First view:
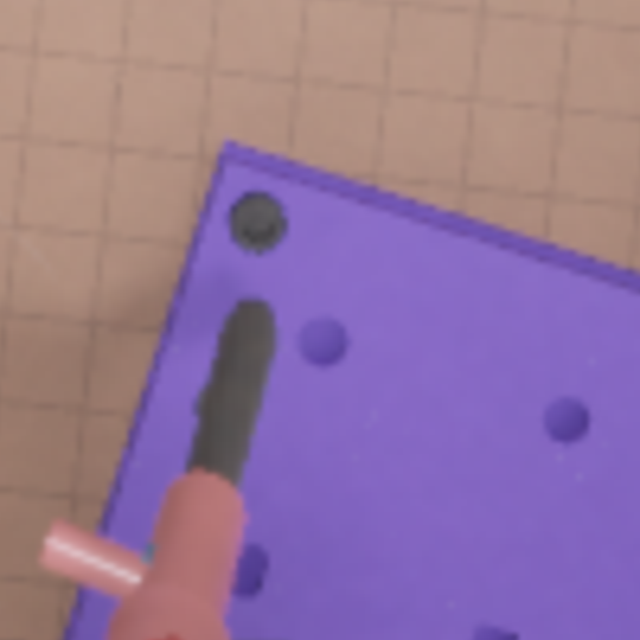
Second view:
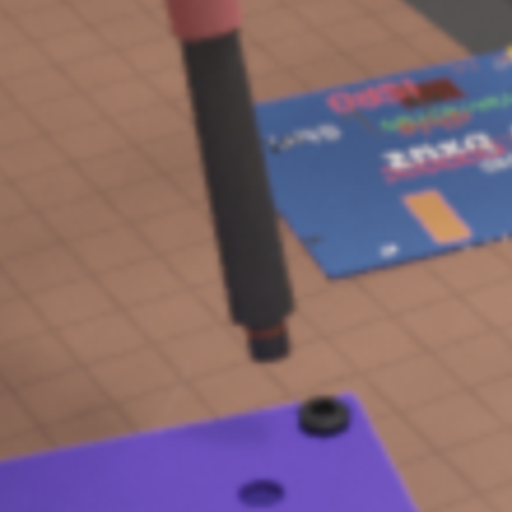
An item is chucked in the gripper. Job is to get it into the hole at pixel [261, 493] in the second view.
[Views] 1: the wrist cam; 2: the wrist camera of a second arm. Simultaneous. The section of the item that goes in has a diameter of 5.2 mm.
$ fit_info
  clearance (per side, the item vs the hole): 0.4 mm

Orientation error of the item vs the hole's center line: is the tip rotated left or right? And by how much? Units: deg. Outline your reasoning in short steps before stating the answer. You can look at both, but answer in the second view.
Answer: Tip at [271, 355]
30 mm back along its center line: [220, 97]
If it were straight, that would be at [252, 110]
The difference has a component of 30.0 px left
At about 8.99 px/mm, that's 30.0 / 8.99 = 3.3 mm
Its rear end leans asin(3.3 / 30) = 6° that way, so its tip points right
Answer: right, 6 degrees
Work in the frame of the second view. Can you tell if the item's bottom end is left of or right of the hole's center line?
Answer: right
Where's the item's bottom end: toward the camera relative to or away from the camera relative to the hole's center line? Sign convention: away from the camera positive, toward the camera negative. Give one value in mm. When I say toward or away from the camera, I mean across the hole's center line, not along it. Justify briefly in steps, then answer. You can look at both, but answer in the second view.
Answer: The second view: tip at [271, 355], hole at [261, 493]
The first view: tip at [253, 318], hole at [323, 342]
Let g be the gap along the axis, d the offset away from the second view's camera, and s the offset to the right in the second view
s ≈ 2.6 mm
In the second view it looks 16.1 mm out along the axis: 0.82 g + 0.57 d = 16.1
In the first view it looks -3.7 mm out along the axis: 0.45 g - 0.6 d - 0.67 s = -3.7
Solving: g = 11.4 mm, d = 11.8 mm
Answer: 11.8
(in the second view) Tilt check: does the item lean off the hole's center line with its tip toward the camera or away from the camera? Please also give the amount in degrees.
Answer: toward, 9 degrees
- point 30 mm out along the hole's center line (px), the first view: [353, 485]
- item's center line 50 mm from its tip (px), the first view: [180, 599]
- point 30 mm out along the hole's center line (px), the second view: [240, 264]
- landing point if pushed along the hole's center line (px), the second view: [277, 436]
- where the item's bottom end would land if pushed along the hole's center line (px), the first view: [247, 272]
